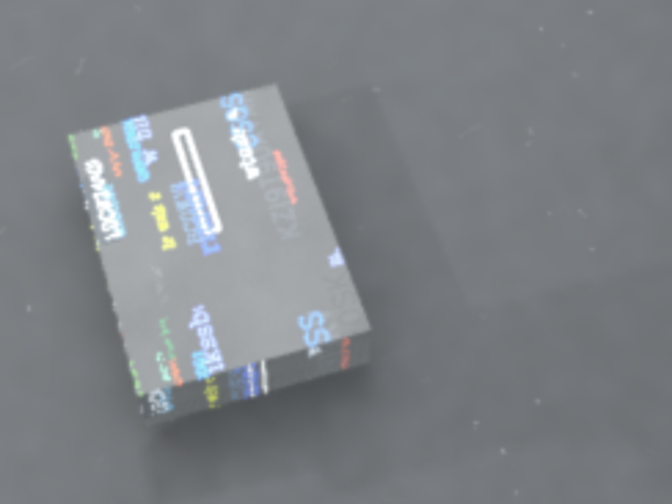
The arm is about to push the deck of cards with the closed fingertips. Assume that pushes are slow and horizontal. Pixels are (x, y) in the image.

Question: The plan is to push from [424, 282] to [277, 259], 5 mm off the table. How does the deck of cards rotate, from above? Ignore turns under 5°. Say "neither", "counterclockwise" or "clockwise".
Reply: neither
